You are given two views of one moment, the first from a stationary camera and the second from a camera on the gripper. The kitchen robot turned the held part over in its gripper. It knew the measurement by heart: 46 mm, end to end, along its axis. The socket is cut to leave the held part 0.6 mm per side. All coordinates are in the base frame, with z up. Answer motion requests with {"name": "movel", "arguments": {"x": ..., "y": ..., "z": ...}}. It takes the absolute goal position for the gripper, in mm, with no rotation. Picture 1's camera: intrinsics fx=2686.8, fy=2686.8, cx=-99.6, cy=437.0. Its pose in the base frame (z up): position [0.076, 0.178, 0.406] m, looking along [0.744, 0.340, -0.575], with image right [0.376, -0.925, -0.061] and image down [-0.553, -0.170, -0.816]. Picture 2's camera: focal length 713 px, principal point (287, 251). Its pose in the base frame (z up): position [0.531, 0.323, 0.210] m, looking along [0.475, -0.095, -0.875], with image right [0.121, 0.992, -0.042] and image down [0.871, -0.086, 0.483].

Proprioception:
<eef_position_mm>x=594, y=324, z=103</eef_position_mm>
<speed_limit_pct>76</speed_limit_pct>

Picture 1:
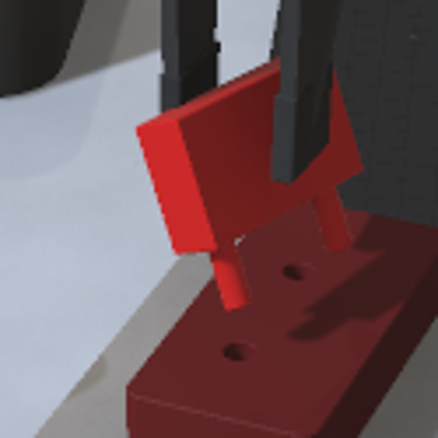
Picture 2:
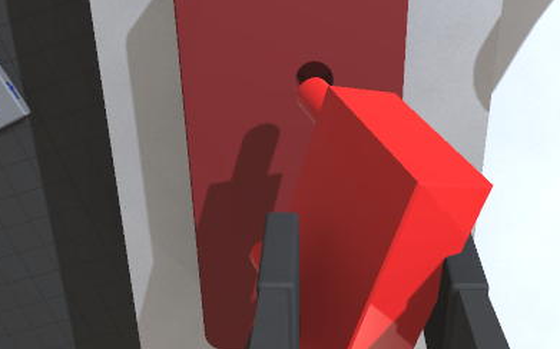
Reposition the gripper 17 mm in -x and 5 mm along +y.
{"name": "movel", "arguments": {"x": 577, "y": 329, "z": 103}}
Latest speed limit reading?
76%
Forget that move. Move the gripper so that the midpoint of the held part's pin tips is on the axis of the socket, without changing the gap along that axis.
{"name": "movel", "arguments": {"x": 597, "y": 329, "z": 103}}
